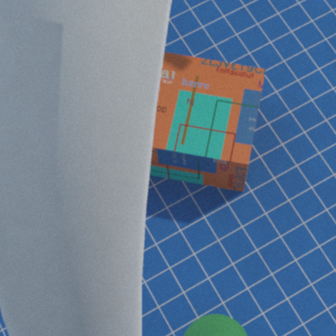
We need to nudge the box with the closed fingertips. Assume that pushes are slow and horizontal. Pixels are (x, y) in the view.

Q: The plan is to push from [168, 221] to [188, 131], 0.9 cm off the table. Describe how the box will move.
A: It slides, and turns clockwise by about 25° (seen from above).
